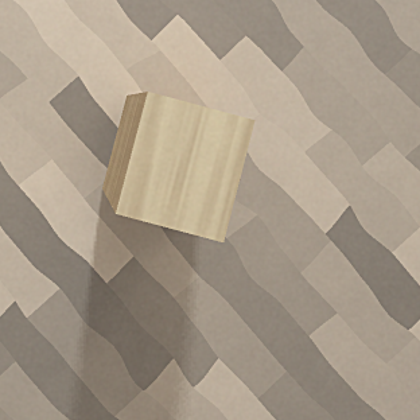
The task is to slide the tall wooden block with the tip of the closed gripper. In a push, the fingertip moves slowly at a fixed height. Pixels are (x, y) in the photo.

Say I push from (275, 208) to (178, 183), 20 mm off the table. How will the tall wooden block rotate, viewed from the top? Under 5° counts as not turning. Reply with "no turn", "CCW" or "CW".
CW
